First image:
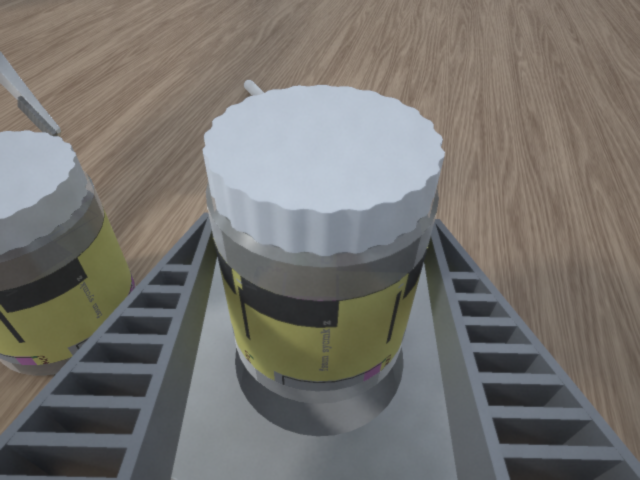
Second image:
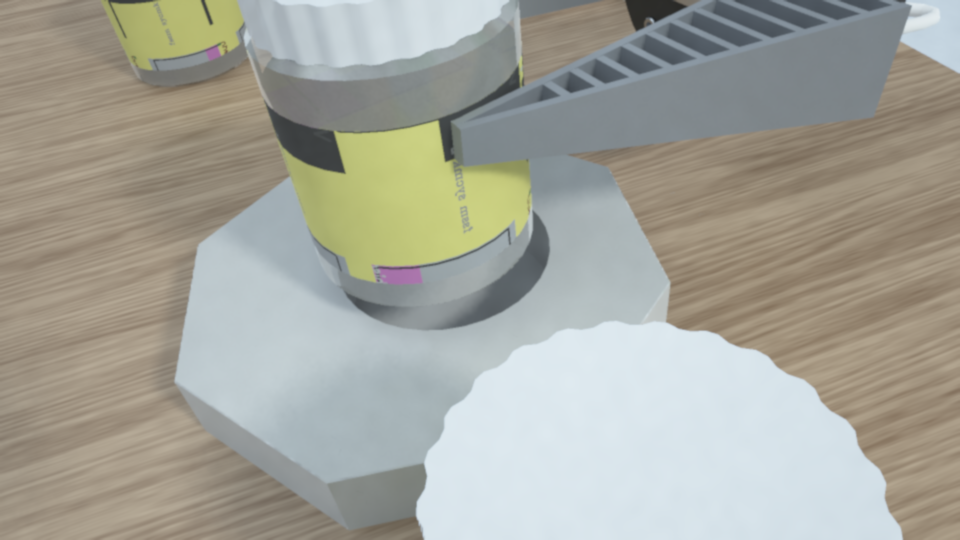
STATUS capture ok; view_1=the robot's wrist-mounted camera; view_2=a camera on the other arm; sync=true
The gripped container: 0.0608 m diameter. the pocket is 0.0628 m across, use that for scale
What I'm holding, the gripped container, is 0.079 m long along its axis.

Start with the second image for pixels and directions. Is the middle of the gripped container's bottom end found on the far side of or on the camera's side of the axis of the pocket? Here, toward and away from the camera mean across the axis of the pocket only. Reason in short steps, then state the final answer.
The second image: leading end at (426, 233), pocket at (443, 250)
The first image: leading end at (318, 326), pocket at (319, 351)
Let g be the gap along the axis, d the offset away from the second image's camera, and s the offset to the right in the second image
s ≈ -4.0 mm
In the second image it looks 5.5 mm out along the axis: 0.75 g + 0.66 d + 0.01 s = 5.5
In the first image it looks -0.6 mm across the axis (right is positive): 0.92 d - 0.38 s = -0.6
Solving: g = 9.4 mm, d = -2.3 mm
Answer: camera's side
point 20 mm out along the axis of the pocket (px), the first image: (320, 319)
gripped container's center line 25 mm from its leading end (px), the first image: (320, 282)
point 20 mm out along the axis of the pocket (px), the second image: (433, 196)
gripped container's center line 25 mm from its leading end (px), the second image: (411, 160)
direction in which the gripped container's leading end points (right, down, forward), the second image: [0.10, 0.72, 0.69]
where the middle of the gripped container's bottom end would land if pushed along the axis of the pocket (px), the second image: (430, 257)
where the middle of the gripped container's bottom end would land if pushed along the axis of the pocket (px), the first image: (318, 341)
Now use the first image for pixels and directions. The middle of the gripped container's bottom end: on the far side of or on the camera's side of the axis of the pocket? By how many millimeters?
4.5 mm to the far side
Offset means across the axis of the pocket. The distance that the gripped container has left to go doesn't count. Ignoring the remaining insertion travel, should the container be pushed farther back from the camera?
No.
